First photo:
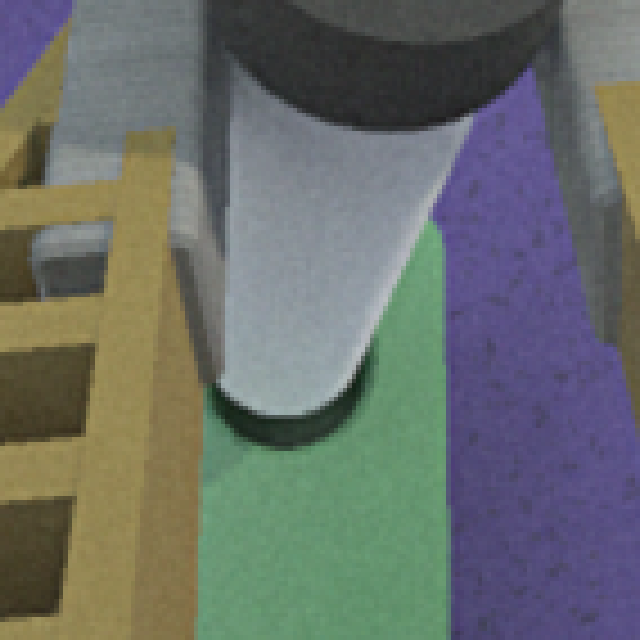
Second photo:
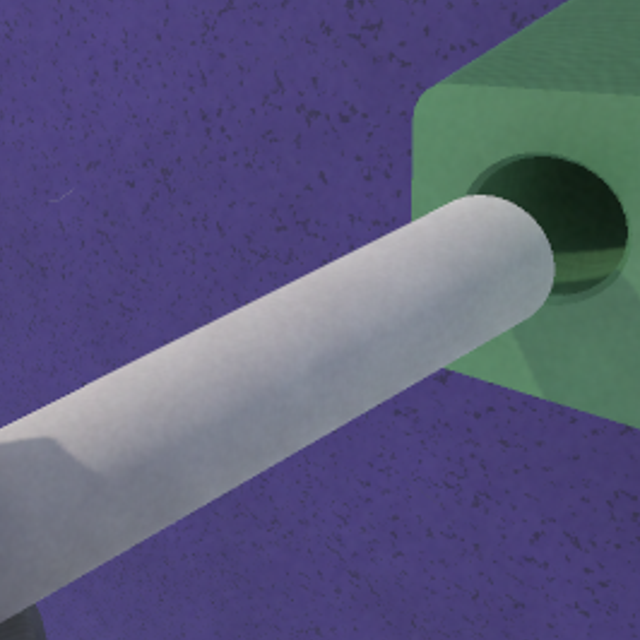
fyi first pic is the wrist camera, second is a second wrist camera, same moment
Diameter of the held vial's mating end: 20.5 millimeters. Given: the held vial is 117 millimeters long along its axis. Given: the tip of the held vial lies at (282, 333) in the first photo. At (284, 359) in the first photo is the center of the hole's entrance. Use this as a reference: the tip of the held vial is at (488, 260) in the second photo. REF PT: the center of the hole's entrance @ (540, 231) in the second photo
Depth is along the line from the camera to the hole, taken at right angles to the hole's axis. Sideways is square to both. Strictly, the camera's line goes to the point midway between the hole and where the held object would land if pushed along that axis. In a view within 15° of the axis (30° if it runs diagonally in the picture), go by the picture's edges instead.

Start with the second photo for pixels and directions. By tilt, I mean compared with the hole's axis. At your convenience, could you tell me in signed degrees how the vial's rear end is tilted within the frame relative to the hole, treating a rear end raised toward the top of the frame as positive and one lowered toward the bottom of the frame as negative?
+6°

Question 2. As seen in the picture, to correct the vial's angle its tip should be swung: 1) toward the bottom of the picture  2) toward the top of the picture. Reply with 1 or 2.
2

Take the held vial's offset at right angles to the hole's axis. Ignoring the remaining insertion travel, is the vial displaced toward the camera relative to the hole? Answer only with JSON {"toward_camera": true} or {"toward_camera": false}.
{"toward_camera": false}

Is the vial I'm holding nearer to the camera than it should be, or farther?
It's farther than it should be.

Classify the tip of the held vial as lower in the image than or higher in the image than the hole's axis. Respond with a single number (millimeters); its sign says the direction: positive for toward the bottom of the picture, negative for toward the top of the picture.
-1.1

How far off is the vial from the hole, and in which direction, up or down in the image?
1.1 mm up
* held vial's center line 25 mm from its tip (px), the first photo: (297, 279)
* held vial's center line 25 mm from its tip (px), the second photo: (369, 324)
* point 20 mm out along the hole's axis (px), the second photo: (457, 293)
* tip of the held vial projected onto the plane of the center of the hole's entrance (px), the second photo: (529, 229)
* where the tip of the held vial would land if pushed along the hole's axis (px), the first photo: (285, 347)

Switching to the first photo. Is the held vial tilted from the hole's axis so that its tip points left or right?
left

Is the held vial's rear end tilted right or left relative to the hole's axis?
right
